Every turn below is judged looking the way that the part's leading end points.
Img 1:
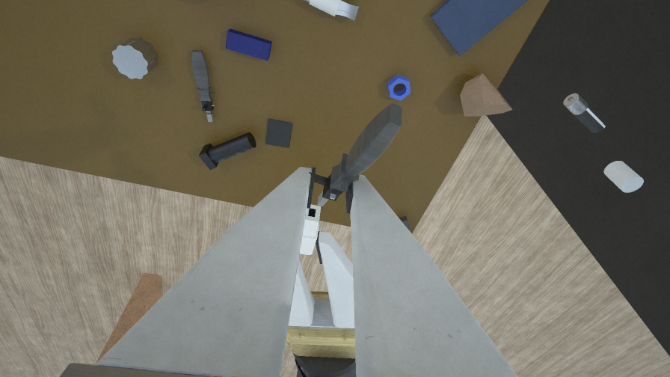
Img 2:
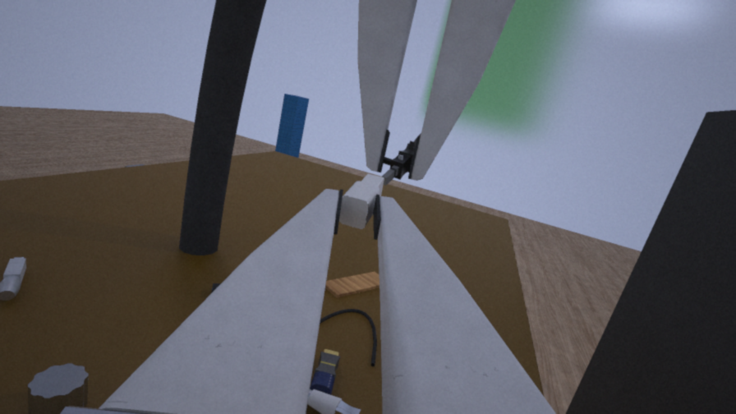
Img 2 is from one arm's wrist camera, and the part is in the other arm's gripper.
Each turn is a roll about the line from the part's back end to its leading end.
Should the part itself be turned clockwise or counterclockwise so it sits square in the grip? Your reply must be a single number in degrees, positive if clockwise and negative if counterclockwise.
-2
